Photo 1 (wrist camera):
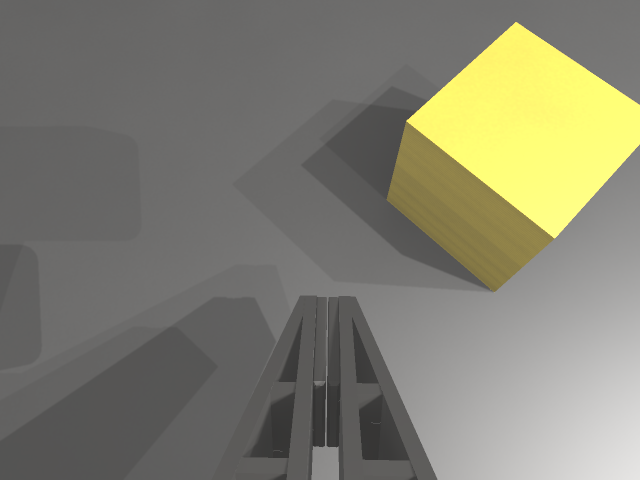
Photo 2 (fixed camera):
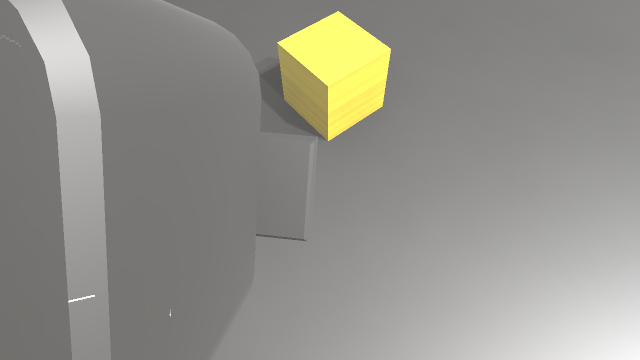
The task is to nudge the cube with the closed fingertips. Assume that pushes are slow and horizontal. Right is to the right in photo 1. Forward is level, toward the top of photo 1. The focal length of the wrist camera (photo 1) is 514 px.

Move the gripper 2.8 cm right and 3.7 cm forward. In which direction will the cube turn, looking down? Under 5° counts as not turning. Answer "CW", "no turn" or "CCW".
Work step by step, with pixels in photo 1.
The push goes from (327, 324) to (461, 148).
In photo 1, it goes mostly up.
The center of mass is at (504, 165). Projected to the push's height, it's at (524, 134).
The push's line passes left of the center of mass.
Pushing up, left of the center of mass, turns it clockwise.
Answer: CW
